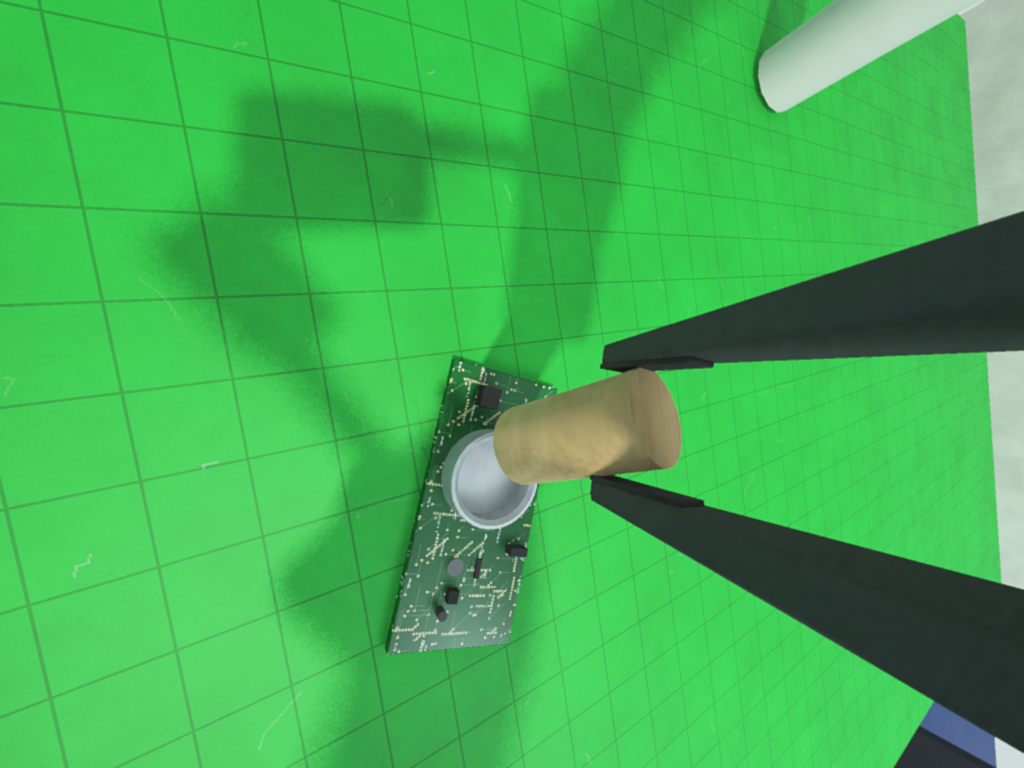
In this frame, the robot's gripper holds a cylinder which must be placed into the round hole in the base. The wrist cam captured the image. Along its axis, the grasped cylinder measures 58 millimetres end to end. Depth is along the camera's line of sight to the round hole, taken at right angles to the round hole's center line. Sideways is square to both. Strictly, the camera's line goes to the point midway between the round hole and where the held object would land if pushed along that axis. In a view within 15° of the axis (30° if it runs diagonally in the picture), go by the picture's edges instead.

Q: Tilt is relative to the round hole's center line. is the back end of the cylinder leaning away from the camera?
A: yes

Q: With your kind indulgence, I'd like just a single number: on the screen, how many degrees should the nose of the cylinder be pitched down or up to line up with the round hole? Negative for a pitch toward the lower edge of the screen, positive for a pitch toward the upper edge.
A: +20°

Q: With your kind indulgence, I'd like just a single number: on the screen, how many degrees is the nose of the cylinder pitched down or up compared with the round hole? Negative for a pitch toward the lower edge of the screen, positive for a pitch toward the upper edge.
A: -20°

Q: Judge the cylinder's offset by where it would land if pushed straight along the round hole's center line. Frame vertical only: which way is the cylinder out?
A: Toward the top

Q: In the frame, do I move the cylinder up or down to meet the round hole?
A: down
